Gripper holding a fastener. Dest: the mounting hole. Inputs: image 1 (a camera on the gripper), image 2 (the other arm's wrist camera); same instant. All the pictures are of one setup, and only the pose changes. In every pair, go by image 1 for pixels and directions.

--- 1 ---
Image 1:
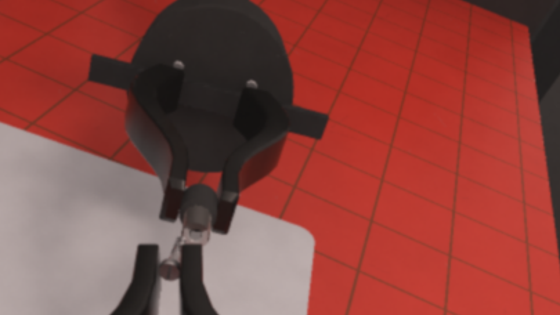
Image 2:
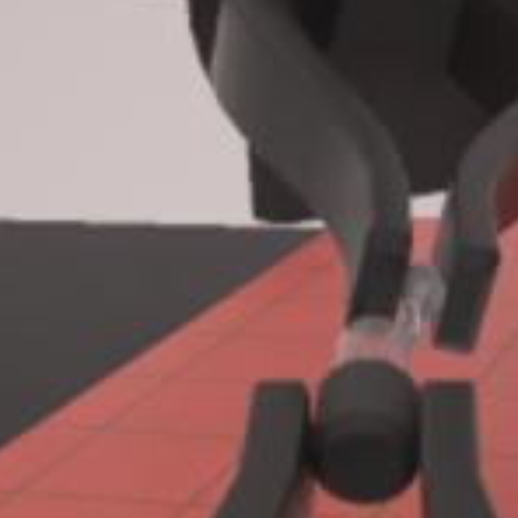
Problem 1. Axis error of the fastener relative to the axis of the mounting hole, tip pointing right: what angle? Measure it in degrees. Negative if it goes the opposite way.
6
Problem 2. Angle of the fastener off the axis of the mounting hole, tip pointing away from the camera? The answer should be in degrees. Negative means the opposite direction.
-1
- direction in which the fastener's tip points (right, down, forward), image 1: [0.18, -0.55, 0.81]

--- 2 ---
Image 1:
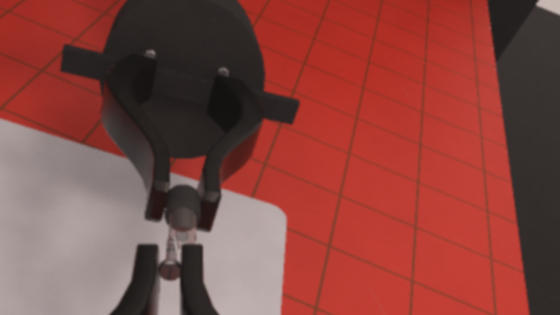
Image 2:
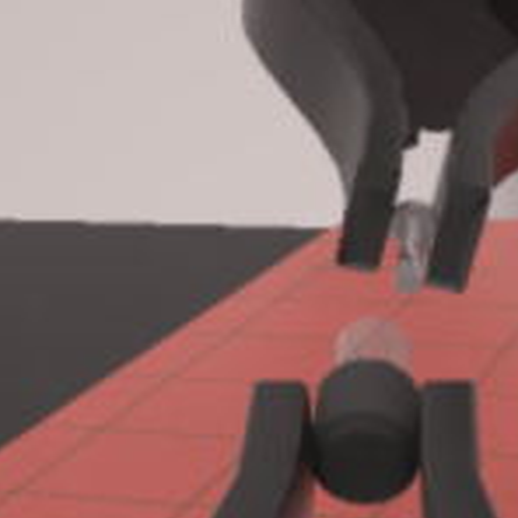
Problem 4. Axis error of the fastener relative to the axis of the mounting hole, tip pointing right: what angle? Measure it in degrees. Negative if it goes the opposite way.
1
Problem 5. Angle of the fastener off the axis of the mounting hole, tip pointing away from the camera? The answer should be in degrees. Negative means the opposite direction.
4
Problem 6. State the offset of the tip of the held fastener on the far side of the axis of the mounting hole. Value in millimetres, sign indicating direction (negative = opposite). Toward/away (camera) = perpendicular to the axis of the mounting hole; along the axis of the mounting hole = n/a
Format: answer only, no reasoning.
-4.3
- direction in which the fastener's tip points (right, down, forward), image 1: [0.01, -0.55, 0.84]

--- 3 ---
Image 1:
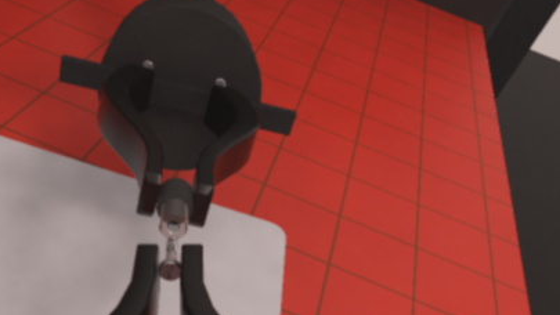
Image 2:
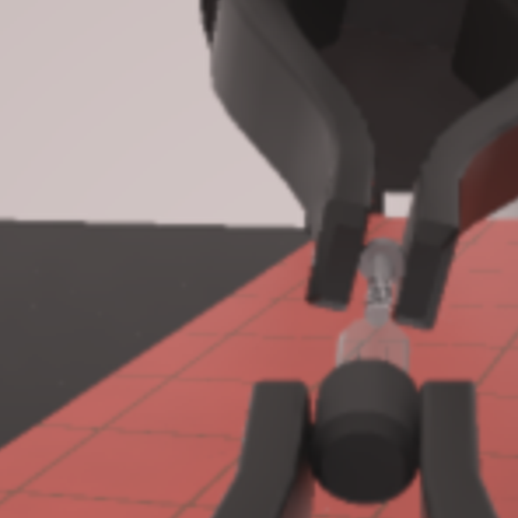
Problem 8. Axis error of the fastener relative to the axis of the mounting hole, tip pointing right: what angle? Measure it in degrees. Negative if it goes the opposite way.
0
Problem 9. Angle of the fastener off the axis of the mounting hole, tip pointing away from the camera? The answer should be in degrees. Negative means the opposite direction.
0
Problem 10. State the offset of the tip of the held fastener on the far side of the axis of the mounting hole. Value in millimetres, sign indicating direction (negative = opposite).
0.0
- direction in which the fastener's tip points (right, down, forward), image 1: [0.01, -0.55, 0.84]
